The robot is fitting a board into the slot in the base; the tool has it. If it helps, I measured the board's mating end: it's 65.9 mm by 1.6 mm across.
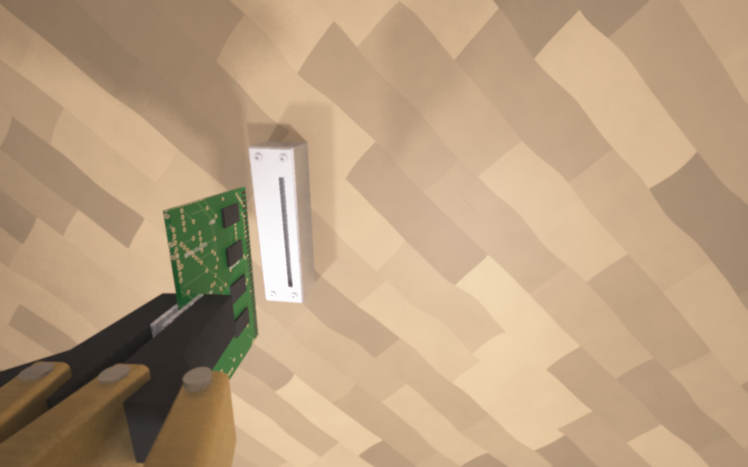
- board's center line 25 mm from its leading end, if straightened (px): (217, 298)
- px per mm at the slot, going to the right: 1.7
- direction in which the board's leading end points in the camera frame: [0.02, -0.26, 0.96]
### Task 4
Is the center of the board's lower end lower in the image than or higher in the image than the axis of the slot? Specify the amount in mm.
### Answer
higher, 7 mm
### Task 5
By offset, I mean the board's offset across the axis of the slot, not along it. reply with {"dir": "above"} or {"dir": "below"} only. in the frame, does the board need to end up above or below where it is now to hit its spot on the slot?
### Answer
{"dir": "below"}
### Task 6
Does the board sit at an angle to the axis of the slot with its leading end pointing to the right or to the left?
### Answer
left
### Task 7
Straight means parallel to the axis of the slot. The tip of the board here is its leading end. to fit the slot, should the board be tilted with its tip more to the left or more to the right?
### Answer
right
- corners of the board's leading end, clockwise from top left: (241, 189), (245, 189), (258, 333), (254, 332)
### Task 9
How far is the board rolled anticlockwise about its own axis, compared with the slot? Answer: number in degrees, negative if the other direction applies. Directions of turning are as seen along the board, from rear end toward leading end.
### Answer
1
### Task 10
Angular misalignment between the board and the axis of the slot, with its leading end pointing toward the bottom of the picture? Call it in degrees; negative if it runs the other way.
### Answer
6
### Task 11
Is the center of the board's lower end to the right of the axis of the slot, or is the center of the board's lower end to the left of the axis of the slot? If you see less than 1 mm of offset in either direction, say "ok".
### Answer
right
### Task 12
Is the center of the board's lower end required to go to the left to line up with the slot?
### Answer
yes
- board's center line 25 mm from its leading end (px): (222, 291)
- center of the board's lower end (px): (250, 265)
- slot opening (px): (286, 235)
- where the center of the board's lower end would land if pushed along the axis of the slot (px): (291, 224)
